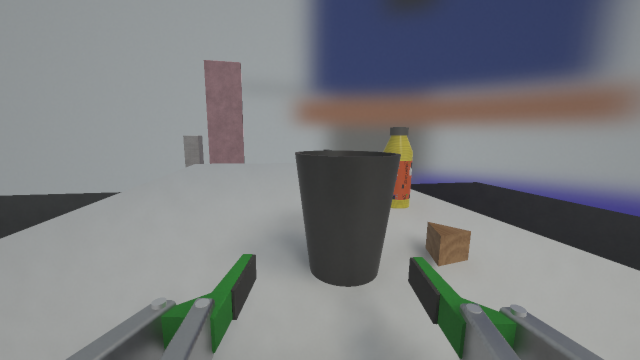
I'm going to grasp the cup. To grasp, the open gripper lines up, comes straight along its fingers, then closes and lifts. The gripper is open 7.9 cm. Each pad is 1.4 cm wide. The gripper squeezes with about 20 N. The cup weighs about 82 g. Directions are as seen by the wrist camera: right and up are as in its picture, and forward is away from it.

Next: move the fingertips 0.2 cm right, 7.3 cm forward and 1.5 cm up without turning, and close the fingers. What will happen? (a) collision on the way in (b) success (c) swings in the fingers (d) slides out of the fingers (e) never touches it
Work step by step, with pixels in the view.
Open fingertips: (281, 216) and (379, 218)
Their height above the table: 5.2 cm
Way in: a finger hits the cup at (383, 214).
Answer: a

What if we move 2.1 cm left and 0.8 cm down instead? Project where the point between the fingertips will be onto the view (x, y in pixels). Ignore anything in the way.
(292, 283)

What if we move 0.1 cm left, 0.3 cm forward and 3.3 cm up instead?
(330, 203)

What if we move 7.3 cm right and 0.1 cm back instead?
(473, 268)

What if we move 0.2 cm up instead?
(332, 263)

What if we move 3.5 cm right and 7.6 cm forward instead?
(370, 235)

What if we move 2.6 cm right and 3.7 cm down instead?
(382, 339)

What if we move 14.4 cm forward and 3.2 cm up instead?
(325, 192)

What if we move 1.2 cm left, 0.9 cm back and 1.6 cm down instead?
(309, 308)
